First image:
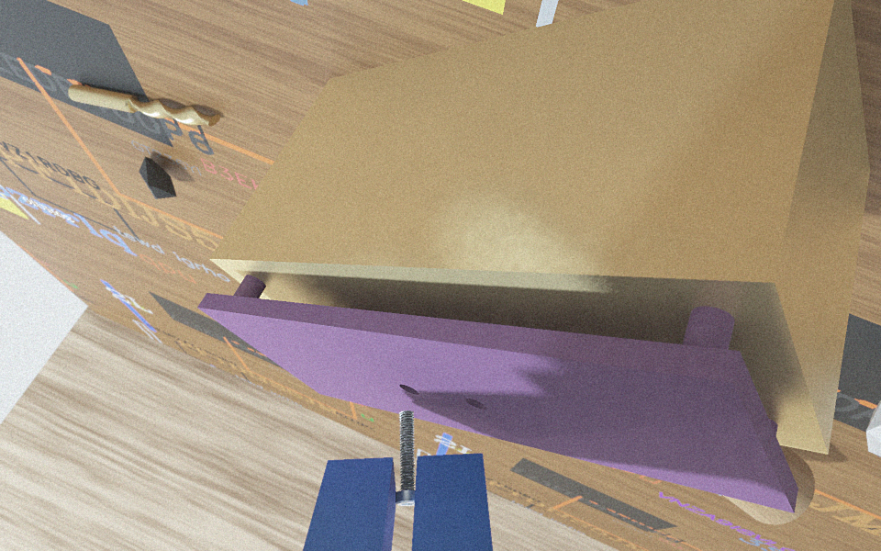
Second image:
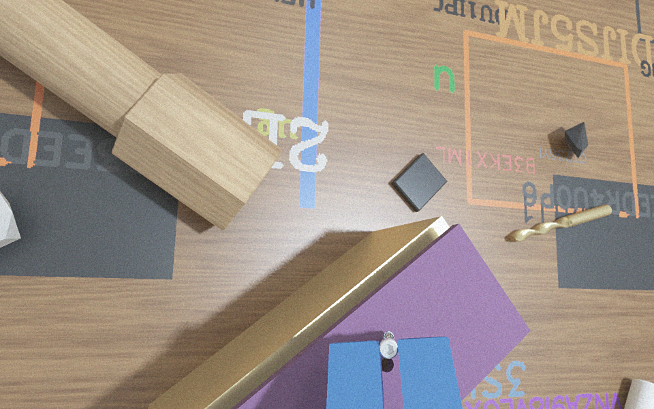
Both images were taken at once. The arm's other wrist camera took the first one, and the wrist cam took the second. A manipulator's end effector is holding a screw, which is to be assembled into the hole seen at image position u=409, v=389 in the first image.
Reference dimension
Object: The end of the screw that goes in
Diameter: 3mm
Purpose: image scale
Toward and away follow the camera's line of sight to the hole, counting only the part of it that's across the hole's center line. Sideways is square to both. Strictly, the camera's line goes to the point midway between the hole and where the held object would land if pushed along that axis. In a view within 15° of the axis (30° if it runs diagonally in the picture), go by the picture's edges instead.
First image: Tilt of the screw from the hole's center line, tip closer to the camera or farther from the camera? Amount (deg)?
Farther, 6 degrees

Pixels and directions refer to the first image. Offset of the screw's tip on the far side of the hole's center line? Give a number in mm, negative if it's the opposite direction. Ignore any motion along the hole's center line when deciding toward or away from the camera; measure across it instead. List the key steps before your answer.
The first image: tip at (406, 412), hole at (409, 389)
The second image: tip at (388, 336), hole at (387, 364)
Let g be the gap along the axis, d the offset away from the first image's camera, and s the offset to the right in the first image
s ≈ 1.4 mm
In the first image it looks 4.3 mm out along the axis: 0.97 g + 0.24 d = 4.3
In the second image it looks -7.2 mm across the axis (down is positive): -0.96 d + 0.29 s = -7.2
Solving: g = 2.5 mm, d = 7.9 mm
Answer: 7.9

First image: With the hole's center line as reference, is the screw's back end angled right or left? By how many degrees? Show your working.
Tip at (406, 412)
10 mm back along its center line: (407, 462)
If it were straight, that would be at (385, 458)
The difference has a component of 21.4 px right
At about 5.13 px/mm, that's 21.4 / 5.13 = 4.2 mm
Its back end leans asin(4.2 / 10) = 25° that way, so its tip points left
Answer: Right, 25 degrees

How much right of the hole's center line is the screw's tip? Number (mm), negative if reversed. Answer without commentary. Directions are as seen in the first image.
1.4

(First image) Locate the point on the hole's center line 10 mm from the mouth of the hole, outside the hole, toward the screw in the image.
(386, 437)

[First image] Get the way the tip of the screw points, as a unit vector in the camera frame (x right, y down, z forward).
[-0.04, -0.88, 0.48]

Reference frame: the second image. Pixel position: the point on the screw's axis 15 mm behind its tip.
(388, 347)

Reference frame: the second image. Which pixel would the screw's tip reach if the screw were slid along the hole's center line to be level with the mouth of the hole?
(385, 335)

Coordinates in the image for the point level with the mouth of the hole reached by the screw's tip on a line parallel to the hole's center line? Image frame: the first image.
(411, 401)

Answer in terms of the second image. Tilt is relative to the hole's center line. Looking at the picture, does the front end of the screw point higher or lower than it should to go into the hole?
higher

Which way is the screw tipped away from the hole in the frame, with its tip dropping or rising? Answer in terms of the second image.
rising

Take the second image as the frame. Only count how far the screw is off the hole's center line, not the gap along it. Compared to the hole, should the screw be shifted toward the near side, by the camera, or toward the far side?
Toward the far side, 3.2 mm.

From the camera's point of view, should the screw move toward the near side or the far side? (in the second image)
Toward the far side.
